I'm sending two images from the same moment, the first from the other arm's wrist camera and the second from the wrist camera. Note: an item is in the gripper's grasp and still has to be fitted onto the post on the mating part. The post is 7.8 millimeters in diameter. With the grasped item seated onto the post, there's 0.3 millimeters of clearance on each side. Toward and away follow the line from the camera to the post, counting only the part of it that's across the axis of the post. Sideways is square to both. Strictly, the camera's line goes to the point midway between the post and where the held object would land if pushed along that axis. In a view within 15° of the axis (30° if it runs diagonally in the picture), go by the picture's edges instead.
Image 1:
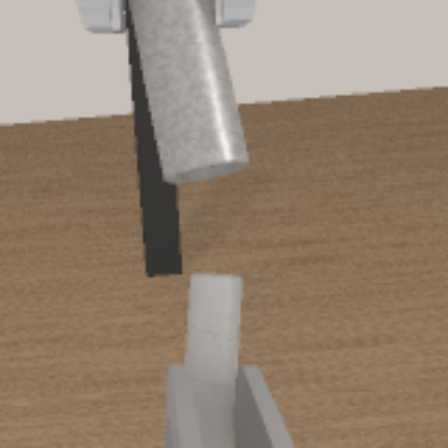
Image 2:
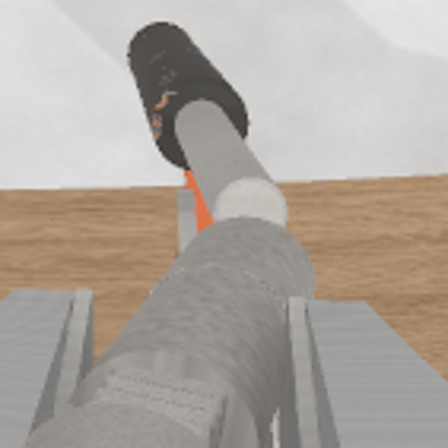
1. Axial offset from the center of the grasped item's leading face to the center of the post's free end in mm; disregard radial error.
14.9 mm
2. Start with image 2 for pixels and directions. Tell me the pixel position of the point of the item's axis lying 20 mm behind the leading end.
(210,349)
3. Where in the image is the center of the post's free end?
(251,214)
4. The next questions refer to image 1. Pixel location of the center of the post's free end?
(216,274)
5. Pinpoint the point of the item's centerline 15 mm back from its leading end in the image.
(187,78)
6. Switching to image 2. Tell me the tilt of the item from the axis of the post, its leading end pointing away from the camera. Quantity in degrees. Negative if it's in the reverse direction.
+8
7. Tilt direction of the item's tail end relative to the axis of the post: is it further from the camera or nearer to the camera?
nearer
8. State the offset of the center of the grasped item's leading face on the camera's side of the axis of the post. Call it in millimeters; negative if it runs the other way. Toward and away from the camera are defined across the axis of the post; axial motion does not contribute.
-1.6
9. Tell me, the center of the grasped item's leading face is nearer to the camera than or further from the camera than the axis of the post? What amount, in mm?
1.6 mm further
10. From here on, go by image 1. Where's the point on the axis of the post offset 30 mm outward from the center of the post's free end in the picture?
(228,80)
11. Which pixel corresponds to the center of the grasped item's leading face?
(207,173)
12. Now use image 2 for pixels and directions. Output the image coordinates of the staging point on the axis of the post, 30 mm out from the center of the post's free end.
(300,300)
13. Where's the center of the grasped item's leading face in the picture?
(246,283)
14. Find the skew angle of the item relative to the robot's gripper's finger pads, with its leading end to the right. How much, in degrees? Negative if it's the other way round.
+10
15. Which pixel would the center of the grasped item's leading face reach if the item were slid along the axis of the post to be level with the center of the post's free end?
(227,242)
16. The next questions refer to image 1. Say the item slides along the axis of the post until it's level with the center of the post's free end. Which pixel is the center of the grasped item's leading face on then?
(201,272)
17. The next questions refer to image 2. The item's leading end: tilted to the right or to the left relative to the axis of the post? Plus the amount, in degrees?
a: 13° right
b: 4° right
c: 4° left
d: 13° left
a
